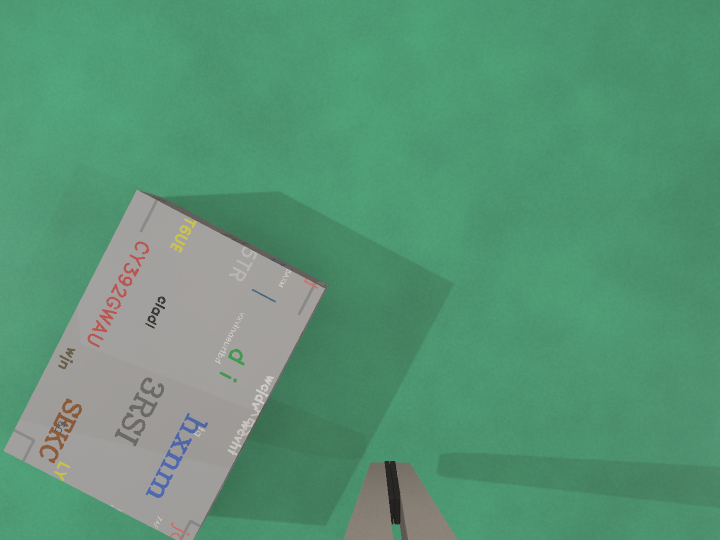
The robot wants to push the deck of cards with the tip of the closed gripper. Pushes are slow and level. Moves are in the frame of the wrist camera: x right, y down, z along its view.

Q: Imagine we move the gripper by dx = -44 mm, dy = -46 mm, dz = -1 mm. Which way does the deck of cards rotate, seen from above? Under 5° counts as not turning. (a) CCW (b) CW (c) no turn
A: a

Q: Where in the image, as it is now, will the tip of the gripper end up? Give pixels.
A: [251, 329]

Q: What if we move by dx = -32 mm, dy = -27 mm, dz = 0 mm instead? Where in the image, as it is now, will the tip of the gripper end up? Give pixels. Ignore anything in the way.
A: [287, 388]
